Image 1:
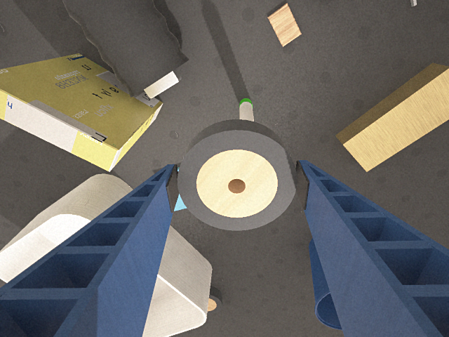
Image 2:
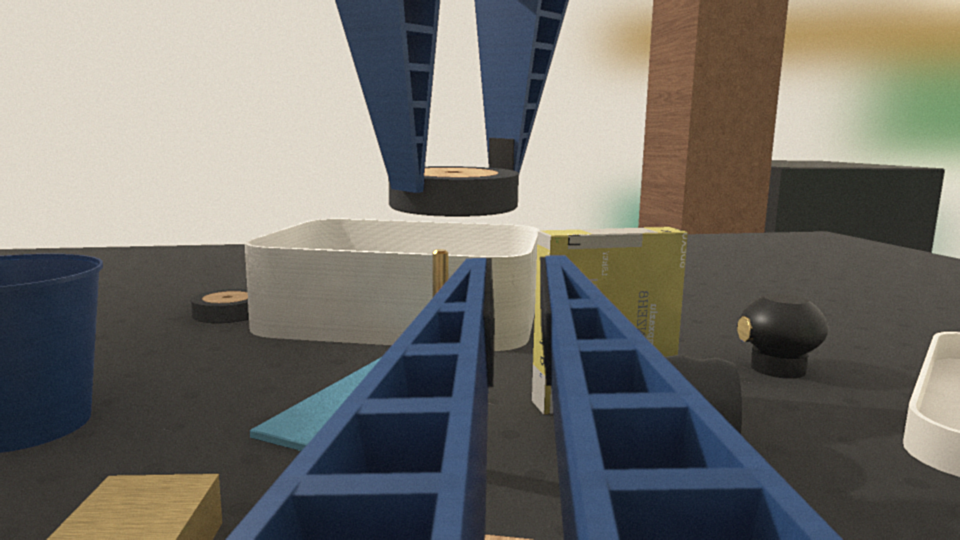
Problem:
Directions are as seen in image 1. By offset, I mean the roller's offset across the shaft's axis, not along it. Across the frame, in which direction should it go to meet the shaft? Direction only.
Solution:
right
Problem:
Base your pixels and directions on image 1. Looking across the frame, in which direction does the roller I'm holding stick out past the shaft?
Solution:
To the left.
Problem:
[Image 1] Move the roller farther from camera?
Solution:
Yes
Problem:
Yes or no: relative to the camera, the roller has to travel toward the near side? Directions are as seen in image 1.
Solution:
No
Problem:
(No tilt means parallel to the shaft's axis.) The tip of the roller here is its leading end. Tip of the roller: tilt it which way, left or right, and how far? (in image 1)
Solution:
1.8° to the right
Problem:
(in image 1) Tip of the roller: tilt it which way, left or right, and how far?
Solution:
1.8° to the right
